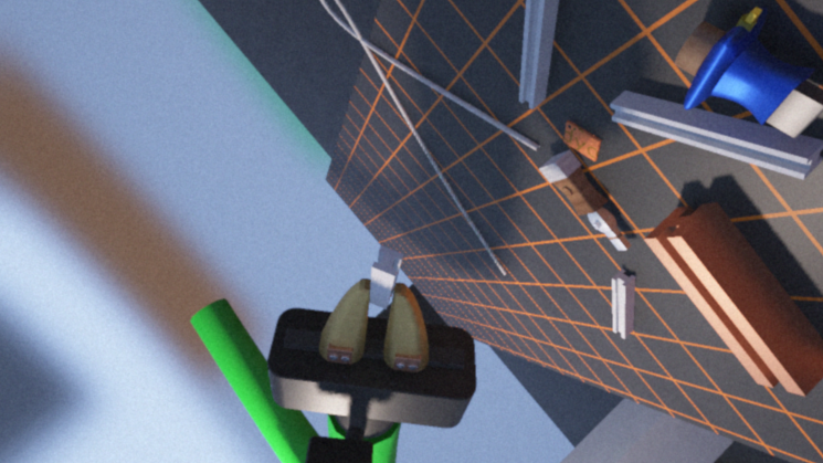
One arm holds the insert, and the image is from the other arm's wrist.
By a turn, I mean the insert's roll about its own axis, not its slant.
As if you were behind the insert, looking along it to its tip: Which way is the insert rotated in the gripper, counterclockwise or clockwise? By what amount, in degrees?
Counterclockwise, 16 deg
